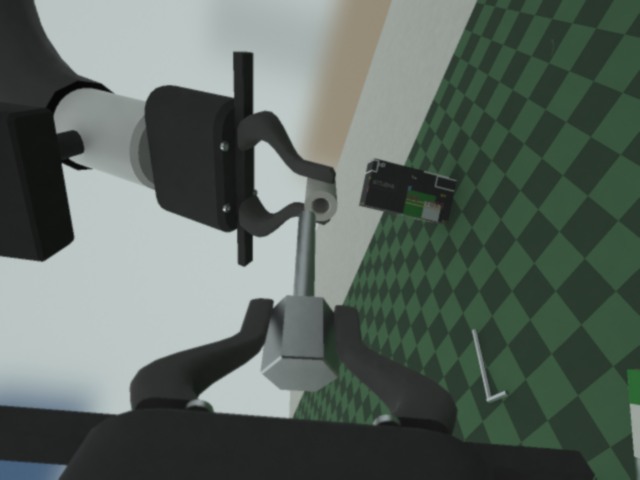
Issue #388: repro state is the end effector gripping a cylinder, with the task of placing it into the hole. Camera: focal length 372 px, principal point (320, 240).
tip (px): (307, 216)
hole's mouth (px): (320, 206)
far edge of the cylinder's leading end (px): (307, 223)
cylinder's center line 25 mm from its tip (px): (305, 258)
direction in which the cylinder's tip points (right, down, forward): [0.00, -0.68, 0.73]
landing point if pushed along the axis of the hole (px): (308, 202)
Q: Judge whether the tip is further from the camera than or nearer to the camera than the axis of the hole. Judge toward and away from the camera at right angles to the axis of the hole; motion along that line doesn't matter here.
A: nearer
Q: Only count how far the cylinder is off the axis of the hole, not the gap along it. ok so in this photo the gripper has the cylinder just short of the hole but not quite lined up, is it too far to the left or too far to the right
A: too far to the left
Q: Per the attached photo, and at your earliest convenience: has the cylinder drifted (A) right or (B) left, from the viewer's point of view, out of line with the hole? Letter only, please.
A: B
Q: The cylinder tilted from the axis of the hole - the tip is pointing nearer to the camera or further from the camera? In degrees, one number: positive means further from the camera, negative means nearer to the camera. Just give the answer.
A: -12.5
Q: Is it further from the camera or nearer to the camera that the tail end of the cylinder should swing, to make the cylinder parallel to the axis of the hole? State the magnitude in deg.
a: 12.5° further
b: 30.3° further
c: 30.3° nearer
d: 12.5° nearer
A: d
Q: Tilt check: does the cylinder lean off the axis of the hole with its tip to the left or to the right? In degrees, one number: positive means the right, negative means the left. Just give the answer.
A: -1.0
